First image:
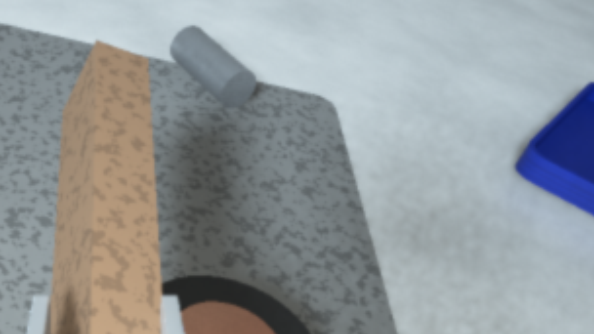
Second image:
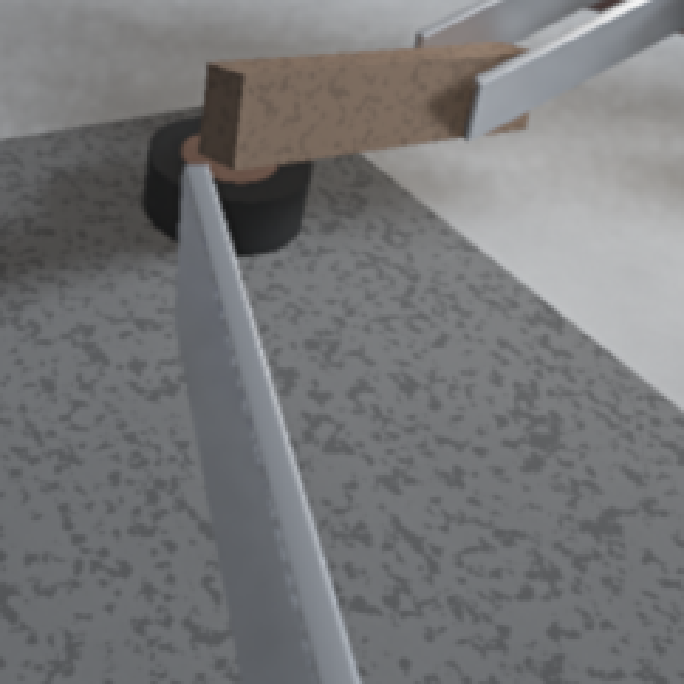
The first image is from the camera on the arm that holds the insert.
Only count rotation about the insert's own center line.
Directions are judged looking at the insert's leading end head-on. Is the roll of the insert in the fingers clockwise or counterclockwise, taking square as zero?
Counterclockwise
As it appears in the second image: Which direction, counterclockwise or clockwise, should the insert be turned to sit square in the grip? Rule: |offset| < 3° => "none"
Clockwise
